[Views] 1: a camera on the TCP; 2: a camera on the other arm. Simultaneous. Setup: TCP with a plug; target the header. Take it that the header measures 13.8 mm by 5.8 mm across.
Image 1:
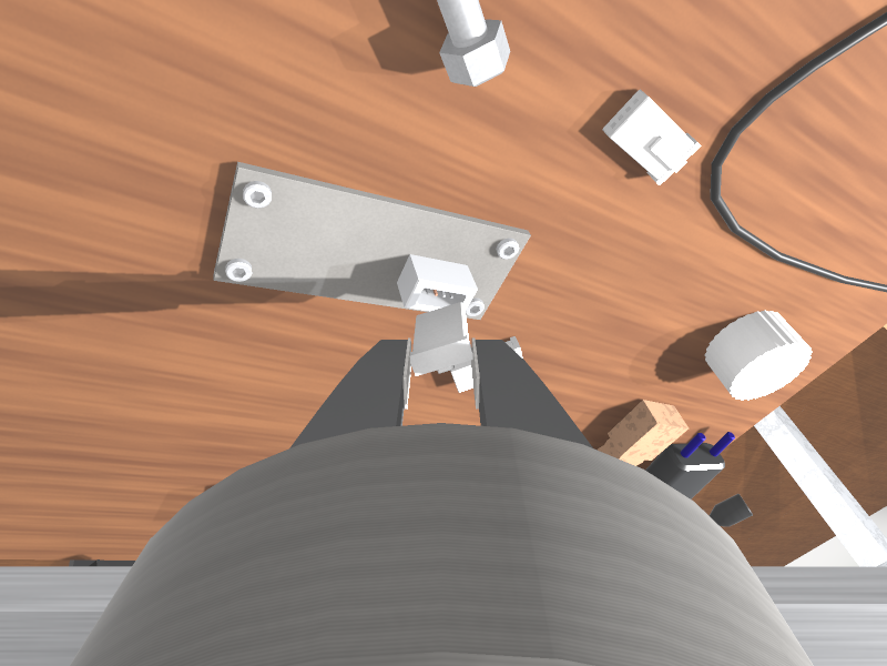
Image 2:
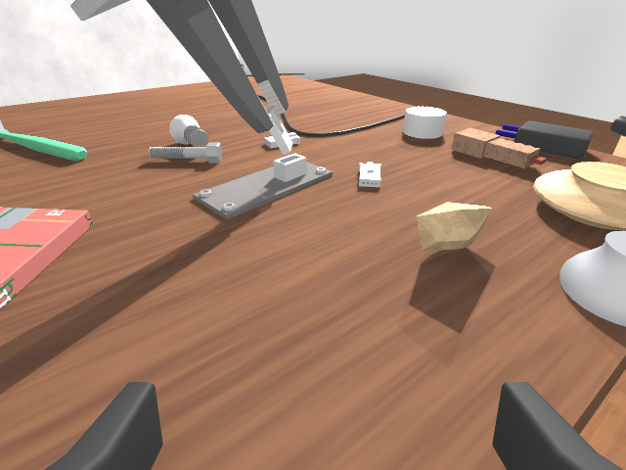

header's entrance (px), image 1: (441, 299)
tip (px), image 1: (441, 316)
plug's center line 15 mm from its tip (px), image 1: (441, 339)
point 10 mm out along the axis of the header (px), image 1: (450, 323)
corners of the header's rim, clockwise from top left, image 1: (423, 287), (467, 295), (458, 310), (415, 303)
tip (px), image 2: (288, 149)
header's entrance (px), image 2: (290, 158)
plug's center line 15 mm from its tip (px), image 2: (276, 127)
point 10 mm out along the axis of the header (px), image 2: (289, 143)
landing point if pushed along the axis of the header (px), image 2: (288, 159)
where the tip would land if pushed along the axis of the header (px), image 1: (435, 299)
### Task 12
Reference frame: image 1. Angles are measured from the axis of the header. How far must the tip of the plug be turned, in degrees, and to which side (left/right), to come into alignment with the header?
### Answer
7 degrees, left
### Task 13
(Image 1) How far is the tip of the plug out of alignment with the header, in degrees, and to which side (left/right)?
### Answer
7 degrees, right
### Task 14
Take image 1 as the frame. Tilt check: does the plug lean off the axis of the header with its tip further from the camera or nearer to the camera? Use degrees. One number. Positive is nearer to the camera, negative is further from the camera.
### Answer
-25
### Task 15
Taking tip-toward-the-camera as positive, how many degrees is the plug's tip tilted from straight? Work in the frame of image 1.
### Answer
-25 degrees
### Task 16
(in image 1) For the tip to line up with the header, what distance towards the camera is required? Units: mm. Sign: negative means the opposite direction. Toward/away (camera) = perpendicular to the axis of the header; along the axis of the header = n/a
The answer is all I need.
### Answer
-0.6
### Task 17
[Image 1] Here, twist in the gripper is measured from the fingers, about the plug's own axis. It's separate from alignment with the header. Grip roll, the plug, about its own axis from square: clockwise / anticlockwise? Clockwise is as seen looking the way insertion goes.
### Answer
anticlockwise
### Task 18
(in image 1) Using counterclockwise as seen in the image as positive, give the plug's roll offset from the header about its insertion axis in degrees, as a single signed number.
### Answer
39
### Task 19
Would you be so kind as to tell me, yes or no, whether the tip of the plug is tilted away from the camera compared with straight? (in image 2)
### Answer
Yes
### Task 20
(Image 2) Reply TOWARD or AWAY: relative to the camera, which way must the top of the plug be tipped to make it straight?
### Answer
AWAY
